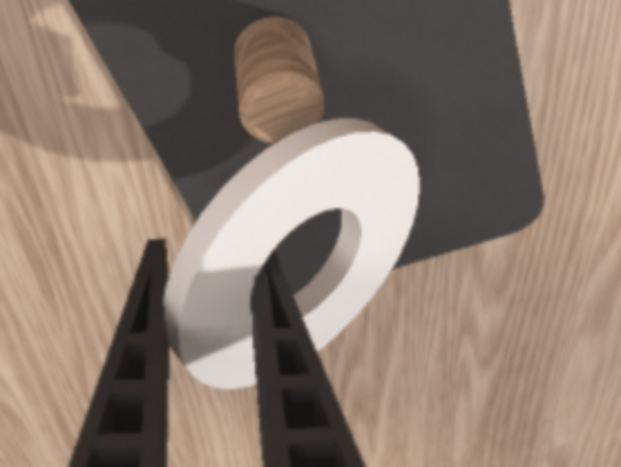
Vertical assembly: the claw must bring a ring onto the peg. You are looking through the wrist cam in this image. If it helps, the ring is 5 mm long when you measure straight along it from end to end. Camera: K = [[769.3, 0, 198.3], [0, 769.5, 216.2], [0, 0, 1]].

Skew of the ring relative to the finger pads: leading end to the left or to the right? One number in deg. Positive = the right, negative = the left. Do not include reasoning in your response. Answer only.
-34

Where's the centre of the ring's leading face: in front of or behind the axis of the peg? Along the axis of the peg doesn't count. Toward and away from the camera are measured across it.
Behind

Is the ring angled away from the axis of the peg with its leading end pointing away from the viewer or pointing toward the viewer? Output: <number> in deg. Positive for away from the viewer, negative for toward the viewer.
-8

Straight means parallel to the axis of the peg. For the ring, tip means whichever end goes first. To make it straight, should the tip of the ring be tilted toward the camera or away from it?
The tip should be tilted 8° away from the camera.

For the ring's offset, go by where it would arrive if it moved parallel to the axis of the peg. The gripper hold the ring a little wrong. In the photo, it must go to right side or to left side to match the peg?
Right side

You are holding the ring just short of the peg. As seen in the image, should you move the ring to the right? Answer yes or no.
Yes

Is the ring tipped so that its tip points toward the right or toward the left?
Its tip points toward the left.

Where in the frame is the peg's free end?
[282, 114]

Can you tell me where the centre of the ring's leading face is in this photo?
[288, 253]

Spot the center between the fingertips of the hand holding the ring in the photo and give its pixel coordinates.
[208, 266]

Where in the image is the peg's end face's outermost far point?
[286, 140]

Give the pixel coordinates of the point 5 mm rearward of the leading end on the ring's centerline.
[305, 268]

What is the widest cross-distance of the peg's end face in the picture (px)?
66

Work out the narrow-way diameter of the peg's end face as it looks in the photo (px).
55

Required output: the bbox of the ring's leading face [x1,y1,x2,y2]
[162, 118, 398, 369]

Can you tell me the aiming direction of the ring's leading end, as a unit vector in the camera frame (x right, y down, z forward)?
[-0.57, -0.54, 0.62]

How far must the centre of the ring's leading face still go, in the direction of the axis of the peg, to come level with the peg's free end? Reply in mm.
22.0 mm

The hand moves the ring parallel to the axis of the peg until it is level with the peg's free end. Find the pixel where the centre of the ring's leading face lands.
[278, 183]
